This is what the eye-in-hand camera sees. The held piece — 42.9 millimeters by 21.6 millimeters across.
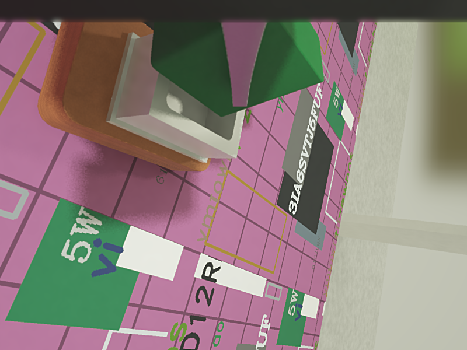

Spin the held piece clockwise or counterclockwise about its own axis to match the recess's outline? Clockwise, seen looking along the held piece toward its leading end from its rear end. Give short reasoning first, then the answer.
Across its leading end, its midline runs from (151, 40) to (223, 98)
Matched to the recess, that would run from (151, 42) to (223, 96)
So it's rolled about 3° clockwise
=> Counterclockwise

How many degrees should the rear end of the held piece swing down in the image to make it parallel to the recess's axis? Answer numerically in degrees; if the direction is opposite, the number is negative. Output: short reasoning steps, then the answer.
Leading end at (191, 72)
30 mm back along its center line: (257, 42)
If it were straight, that would be at (255, 60)
The difference has a component of 18.0 px up in the image
At about 3.05 px/mm, that's 18.0 / 3.05 = 5.9 mm
Its rear end leans asin(5.9 / 30) = 11° that way, so its leading end points down in the image
=> 11

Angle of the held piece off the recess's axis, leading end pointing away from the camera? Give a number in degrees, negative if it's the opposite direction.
-9

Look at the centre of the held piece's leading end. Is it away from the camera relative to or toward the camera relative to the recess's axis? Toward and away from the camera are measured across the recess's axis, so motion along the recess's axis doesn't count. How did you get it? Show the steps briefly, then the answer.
Leading end at (191, 72), recess at (207, 101)
Gap along the axis ≈ 6.3 mm
Pushed straight in, it lands at (180, 75)
Its miss has a component of 21.3 px toward the camera
Scale that way ≈ 1.59 px/mm
Offset = 21.3 / 1.59 = 13.4 mm
=> Toward

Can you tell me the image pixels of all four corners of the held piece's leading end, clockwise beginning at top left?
(154, 16), (223, 77), (223, 119), (149, 66)

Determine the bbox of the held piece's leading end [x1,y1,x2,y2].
[149, 16, 223, 119]

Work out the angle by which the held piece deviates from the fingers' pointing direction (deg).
56 degrees

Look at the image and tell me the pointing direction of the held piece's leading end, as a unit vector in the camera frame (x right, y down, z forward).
[-0.83, 0.20, 0.52]

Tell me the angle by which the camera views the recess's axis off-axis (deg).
49 degrees

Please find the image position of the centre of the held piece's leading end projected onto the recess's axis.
(217, 100)

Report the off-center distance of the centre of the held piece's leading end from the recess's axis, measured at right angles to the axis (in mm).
18.2 mm
